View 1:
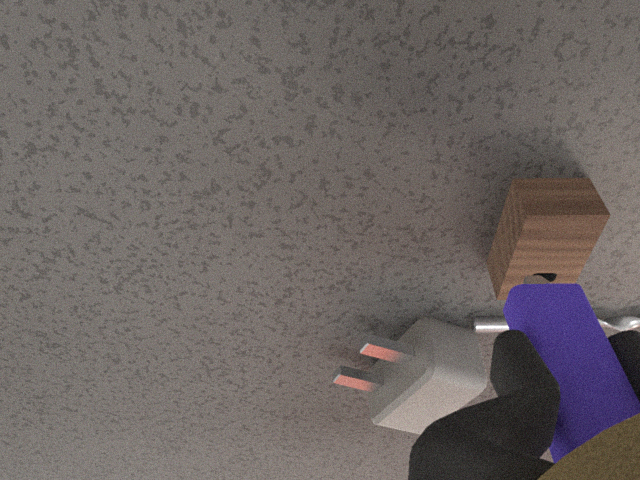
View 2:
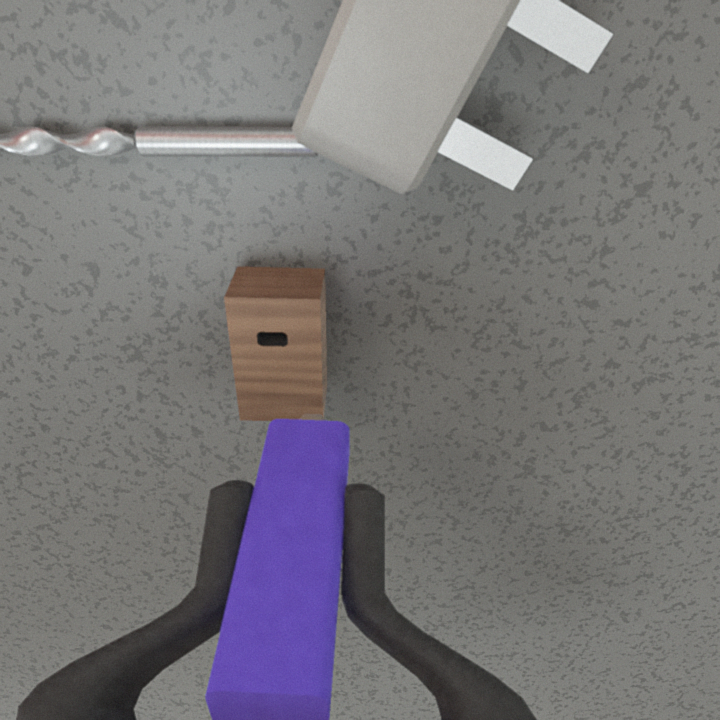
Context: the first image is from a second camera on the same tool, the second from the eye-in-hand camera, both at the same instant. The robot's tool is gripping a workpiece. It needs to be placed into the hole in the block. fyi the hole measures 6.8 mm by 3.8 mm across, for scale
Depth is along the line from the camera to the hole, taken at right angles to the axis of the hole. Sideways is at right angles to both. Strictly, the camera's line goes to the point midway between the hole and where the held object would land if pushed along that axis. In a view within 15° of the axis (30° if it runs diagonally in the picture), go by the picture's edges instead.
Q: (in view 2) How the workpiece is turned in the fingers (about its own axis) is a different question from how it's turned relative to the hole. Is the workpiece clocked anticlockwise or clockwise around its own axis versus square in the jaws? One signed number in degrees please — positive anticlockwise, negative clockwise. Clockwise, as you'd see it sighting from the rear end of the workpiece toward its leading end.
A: 0
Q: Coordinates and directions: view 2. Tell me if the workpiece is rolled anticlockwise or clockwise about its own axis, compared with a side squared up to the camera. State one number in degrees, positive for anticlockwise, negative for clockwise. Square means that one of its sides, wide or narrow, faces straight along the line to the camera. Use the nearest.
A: 8
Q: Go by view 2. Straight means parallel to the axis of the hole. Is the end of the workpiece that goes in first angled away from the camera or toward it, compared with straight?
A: toward
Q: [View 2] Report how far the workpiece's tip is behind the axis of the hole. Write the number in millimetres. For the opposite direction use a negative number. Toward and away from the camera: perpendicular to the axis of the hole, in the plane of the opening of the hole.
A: 10.5
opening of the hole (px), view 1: (543, 277)
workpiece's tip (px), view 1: (532, 278)
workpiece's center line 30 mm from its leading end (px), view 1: (577, 388)
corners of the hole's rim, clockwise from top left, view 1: (533, 273), (558, 273), (553, 282), (529, 282)
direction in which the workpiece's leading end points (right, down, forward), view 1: [0.00, -0.68, 0.73]
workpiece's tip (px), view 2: (313, 417)
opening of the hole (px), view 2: (272, 339)
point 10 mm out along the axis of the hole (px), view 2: (265, 365)
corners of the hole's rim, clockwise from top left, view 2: (256, 331), (287, 332), (288, 346), (257, 346)
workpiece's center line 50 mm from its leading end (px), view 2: (278, 647)
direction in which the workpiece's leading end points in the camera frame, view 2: [0.04, -0.60, 0.80]
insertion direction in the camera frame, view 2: [0.02, -0.57, 0.82]
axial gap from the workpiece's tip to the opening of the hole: 11.0 mm
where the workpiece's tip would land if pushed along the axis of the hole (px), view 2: (317, 386)
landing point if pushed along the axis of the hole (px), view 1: (520, 246)
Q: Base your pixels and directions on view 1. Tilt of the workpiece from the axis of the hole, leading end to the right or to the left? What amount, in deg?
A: left, 2°
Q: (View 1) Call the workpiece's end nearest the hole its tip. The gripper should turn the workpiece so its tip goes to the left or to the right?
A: So the tip goes to the right.
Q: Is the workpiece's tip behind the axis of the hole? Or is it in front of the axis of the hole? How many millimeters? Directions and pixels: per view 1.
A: in front, 15.5 mm
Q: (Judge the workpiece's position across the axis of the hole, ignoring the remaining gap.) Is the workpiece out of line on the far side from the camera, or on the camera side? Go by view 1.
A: On the camera side, 15.5 mm.
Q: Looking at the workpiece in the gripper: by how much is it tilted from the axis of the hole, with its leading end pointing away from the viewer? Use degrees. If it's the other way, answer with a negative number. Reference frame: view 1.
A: 2
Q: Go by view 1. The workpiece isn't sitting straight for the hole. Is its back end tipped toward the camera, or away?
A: Toward
